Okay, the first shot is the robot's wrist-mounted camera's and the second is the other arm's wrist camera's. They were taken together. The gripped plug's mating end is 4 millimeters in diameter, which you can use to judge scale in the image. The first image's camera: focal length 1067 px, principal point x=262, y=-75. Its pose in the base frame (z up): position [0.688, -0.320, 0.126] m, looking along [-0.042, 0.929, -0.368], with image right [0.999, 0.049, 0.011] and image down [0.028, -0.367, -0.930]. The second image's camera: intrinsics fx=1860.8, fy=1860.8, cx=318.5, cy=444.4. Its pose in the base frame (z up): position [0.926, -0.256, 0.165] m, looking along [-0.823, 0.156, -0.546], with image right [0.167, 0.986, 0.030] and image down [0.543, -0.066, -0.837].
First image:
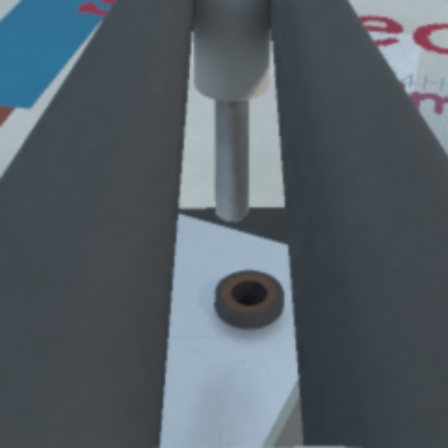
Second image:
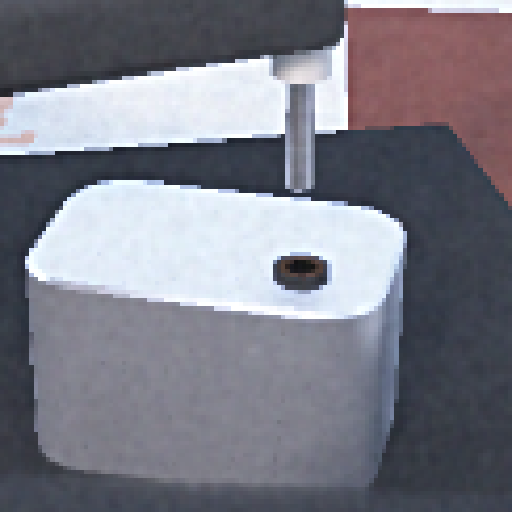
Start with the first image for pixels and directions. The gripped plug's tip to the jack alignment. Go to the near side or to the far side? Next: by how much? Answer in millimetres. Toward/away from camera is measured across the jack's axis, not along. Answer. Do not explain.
0.3 mm to the far side
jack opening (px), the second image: x=301, y=267
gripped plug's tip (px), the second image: x=298, y=188

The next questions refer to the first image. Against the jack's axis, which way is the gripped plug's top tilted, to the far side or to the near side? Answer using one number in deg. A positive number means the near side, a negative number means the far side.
0
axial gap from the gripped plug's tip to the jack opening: 12.0 mm
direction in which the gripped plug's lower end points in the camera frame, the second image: [-0.03, 0.84, 0.55]
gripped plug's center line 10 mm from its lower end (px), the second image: x=300, y=124
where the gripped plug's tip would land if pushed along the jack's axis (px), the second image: x=296, y=260
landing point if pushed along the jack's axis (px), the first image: x=231, y=295
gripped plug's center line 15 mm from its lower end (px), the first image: x=232, y=104
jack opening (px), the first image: x=249, y=293
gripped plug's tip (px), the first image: x=231, y=214
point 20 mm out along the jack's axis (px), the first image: x=250, y=155
